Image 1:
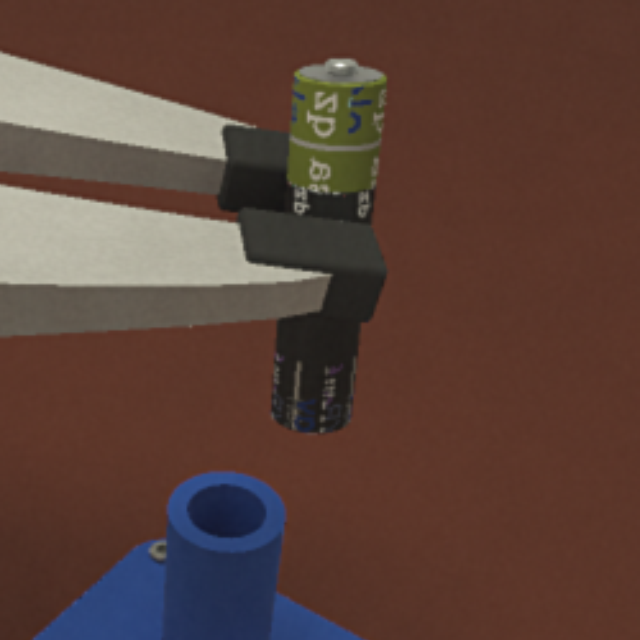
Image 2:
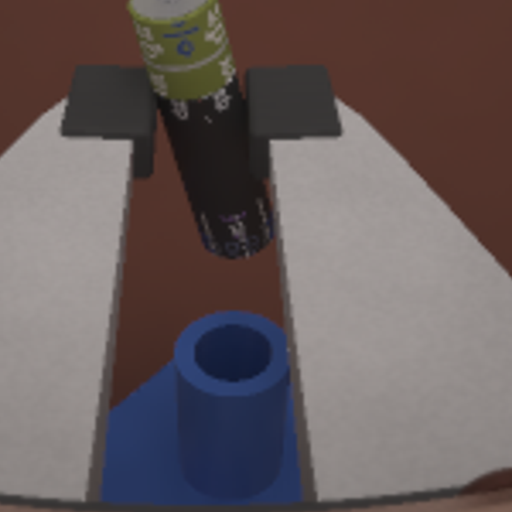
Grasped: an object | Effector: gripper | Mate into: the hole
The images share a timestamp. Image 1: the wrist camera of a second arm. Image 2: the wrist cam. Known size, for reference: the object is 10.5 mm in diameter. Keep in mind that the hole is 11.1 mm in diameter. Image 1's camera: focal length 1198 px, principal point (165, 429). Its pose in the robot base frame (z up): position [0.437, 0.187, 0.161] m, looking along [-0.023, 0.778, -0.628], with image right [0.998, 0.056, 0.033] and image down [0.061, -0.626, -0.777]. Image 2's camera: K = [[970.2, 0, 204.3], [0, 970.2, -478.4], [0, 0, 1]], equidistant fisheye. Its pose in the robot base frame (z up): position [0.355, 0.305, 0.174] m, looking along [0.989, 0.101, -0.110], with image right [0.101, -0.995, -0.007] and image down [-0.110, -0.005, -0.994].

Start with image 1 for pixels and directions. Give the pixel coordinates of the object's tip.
(310, 417)
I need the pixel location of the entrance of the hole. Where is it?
(226, 510)
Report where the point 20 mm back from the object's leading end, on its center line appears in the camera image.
(323, 272)
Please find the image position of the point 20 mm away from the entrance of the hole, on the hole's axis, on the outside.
(236, 397)
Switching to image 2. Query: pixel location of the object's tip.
(238, 233)
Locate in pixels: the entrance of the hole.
(233, 352)
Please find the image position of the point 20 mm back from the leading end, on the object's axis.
(211, 138)
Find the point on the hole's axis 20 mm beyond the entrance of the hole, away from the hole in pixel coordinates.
(234, 272)
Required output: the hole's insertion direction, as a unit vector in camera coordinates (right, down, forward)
[0.01, 0.99, 0.11]
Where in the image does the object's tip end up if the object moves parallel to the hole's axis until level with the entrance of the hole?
(237, 303)
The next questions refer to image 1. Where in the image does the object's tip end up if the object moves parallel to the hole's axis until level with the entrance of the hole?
(297, 514)
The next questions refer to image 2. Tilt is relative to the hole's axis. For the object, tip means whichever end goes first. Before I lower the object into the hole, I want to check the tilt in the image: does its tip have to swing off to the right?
No
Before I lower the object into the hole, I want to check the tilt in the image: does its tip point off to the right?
Yes
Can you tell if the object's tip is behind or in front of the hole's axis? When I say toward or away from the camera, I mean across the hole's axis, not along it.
Behind
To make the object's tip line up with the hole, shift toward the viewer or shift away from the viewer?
Toward
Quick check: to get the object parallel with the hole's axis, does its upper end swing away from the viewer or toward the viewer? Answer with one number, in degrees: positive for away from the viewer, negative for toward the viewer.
0.6
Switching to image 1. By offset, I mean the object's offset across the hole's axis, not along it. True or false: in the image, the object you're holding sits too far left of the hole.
False
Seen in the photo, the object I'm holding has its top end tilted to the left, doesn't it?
Yes
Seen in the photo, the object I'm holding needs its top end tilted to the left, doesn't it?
No
